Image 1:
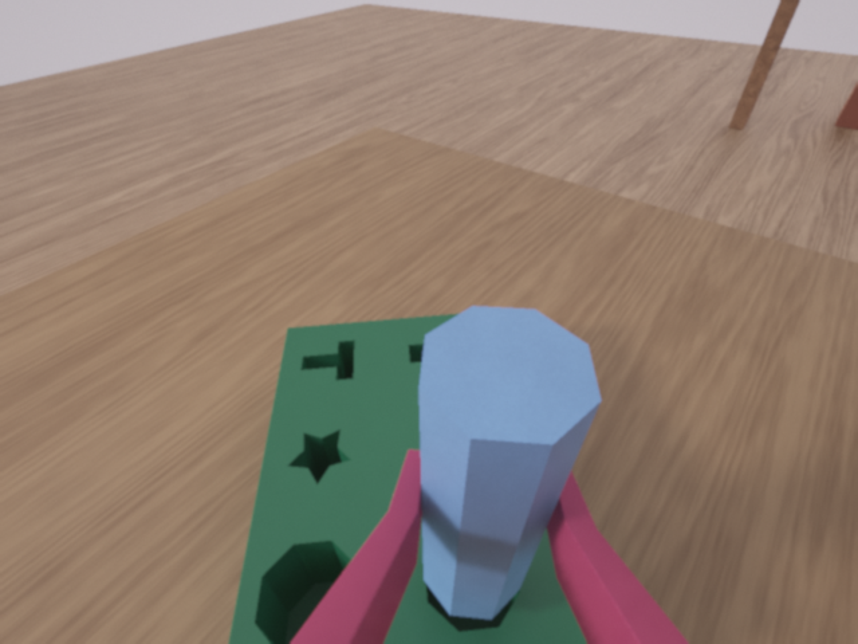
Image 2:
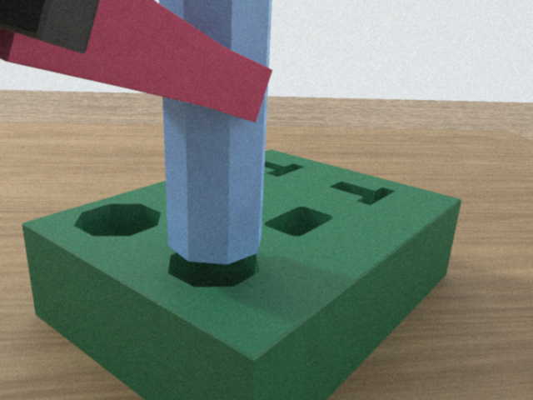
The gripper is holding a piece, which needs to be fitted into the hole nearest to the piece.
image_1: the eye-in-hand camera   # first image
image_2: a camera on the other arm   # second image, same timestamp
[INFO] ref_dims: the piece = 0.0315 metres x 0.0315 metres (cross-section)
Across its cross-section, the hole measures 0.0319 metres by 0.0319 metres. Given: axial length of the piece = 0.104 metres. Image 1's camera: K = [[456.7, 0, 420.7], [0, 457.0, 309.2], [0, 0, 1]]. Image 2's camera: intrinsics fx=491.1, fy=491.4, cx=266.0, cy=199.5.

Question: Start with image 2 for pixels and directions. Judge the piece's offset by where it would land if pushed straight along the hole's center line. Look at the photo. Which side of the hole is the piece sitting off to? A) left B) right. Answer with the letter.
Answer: B
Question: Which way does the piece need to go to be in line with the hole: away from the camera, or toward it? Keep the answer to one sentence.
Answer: It needs to go toward the camera.
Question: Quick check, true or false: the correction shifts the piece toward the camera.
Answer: True
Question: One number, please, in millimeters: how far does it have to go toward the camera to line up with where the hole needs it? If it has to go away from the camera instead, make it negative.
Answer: +0.7 mm
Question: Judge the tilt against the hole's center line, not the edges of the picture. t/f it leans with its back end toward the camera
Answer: true
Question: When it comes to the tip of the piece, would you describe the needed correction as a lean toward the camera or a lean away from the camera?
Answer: Toward
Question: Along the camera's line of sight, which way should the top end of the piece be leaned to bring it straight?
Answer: Away from the camera
